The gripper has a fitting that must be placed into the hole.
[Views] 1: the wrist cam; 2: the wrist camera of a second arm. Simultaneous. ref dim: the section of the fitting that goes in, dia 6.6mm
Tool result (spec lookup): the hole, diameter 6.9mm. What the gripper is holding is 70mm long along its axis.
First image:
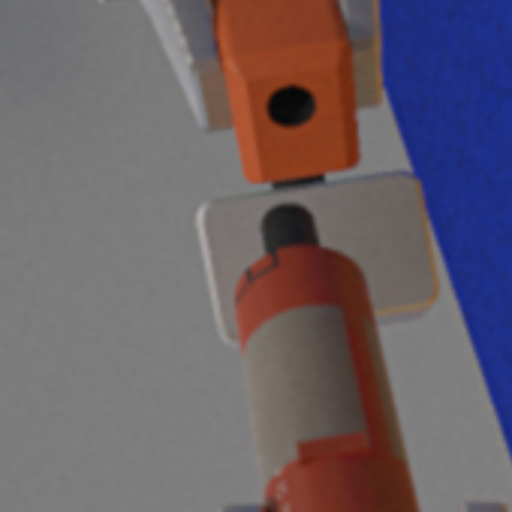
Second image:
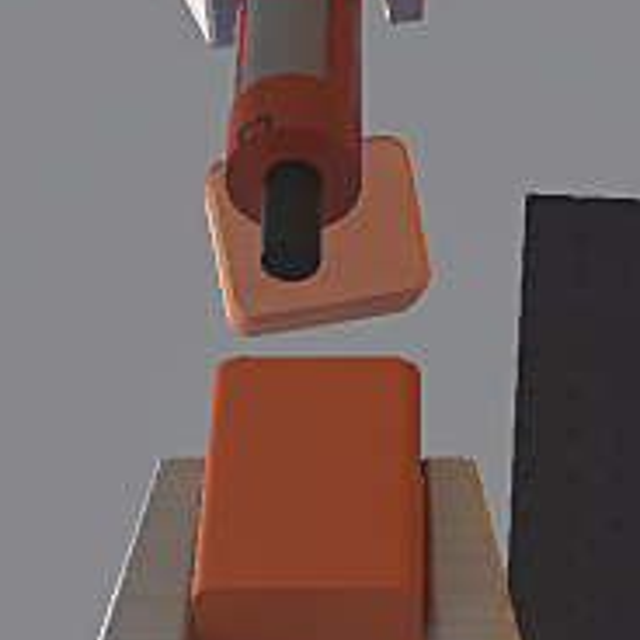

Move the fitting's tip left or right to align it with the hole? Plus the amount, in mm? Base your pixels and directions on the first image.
Right, 3.7 mm

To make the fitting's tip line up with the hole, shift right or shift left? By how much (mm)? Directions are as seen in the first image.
Right, 3.7 mm

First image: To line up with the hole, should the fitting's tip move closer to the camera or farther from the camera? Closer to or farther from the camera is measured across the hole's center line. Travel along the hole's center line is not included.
Farther
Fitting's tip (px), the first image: (287, 223)
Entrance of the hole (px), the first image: (291, 106)
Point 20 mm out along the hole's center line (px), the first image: (314, 204)
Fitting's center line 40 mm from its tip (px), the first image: (338, 489)
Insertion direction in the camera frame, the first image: [-0.22, -0.80, 0.56]
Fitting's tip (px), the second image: (290, 261)
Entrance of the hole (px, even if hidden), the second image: (317, 443)
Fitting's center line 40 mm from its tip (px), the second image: (298, 28)
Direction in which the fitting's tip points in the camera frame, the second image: [0.02, 0.80, -0.60]
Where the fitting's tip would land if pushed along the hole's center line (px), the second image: (276, 482)
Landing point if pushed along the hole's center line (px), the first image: (255, 74)

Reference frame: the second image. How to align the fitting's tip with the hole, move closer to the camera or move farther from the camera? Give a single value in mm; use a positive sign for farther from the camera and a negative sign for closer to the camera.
-6.2

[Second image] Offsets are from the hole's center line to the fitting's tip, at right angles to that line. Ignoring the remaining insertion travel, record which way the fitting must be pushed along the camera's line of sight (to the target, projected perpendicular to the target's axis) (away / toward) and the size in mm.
Toward, 6.2 mm
